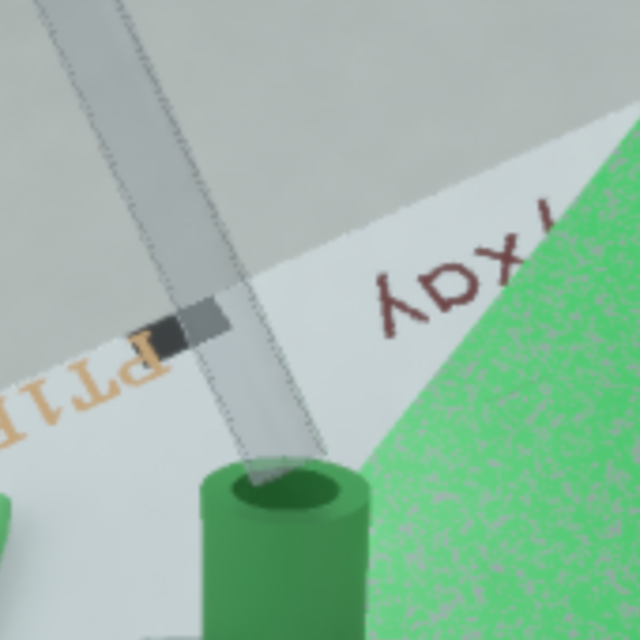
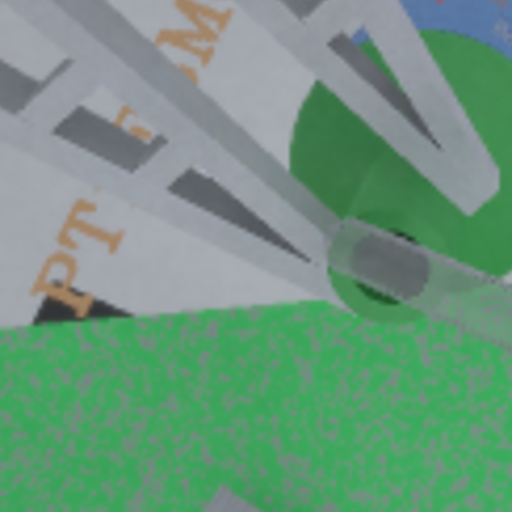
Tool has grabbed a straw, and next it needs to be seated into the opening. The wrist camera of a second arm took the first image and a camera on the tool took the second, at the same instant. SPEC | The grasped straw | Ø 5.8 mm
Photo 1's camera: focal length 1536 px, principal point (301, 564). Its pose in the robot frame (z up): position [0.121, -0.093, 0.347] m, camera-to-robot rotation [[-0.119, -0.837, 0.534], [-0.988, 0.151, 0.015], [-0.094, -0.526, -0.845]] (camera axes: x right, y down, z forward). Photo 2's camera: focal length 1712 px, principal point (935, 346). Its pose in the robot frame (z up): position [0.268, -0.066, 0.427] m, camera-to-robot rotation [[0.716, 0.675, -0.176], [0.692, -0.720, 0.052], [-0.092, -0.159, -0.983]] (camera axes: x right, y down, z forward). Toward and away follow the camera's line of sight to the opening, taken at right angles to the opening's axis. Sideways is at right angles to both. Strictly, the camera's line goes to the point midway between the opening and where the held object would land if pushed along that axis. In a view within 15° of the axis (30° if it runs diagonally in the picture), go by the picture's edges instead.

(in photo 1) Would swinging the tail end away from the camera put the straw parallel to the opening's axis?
No

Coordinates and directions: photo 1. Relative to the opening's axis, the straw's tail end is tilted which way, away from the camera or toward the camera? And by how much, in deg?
24° away

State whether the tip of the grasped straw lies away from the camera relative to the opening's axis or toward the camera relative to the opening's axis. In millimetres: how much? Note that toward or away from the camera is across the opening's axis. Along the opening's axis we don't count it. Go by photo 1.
4.9 mm toward

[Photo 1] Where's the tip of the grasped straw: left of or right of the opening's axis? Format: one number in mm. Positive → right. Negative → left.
+0.4

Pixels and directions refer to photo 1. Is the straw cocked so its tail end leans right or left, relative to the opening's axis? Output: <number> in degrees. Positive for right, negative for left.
-26

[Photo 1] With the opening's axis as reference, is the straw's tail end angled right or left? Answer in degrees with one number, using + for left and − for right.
+26
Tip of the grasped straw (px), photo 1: (291, 470)
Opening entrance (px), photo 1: (285, 488)
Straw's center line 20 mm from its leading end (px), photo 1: (174, 213)
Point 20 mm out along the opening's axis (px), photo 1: (290, 224)
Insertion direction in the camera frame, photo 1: [-0.02, 0.90, 0.44]
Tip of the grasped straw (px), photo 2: (348, 245)
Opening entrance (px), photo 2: (389, 267)
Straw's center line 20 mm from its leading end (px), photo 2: (446, 289)
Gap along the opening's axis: 3.6 mm
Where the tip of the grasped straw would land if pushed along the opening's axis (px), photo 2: (353, 236)
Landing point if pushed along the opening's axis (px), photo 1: (290, 515)
